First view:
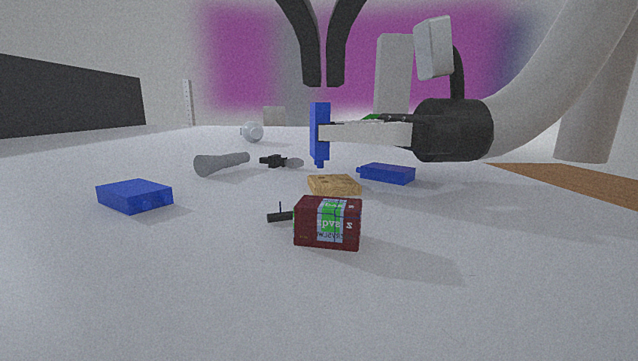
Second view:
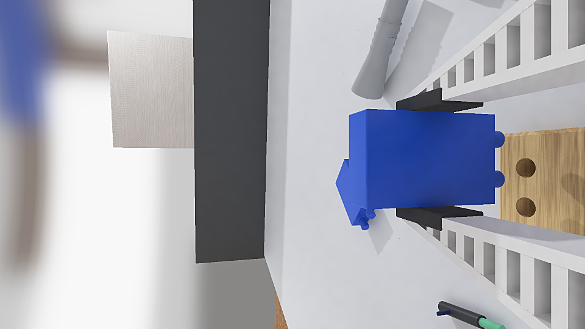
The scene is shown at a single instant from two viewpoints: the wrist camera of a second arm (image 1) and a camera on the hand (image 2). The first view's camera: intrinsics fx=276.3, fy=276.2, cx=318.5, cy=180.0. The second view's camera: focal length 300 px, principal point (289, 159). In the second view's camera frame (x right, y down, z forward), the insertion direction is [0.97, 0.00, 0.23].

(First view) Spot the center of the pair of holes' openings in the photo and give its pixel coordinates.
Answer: (323, 179)

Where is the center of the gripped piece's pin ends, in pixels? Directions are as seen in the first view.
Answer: (318, 166)

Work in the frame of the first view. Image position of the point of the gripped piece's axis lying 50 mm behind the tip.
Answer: (319, 117)

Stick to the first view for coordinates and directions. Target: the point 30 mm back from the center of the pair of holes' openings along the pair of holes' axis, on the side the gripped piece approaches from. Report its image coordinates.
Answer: (323, 150)

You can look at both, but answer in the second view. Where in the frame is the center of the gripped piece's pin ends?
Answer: (497, 159)

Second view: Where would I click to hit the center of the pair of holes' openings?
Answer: (525, 187)

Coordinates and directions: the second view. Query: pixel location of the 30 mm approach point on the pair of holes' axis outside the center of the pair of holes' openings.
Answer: (465, 189)

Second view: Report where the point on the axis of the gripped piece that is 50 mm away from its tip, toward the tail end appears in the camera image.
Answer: (391, 159)

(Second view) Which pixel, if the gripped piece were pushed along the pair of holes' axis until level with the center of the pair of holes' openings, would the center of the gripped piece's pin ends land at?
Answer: (519, 159)

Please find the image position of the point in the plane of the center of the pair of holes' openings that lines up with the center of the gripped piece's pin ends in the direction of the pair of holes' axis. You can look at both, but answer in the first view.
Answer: (318, 176)

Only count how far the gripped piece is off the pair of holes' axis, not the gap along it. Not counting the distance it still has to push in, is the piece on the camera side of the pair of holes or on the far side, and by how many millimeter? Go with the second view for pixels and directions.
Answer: On the far side, 1.9 mm.

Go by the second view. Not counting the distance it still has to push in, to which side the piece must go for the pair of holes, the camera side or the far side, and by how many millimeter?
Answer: To the camera side, 1.9 mm.

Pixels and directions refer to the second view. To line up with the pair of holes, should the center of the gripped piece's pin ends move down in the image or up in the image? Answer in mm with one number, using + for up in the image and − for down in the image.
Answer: -12.0

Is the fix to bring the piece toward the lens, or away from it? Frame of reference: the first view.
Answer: Toward the lens, 11.2 mm.
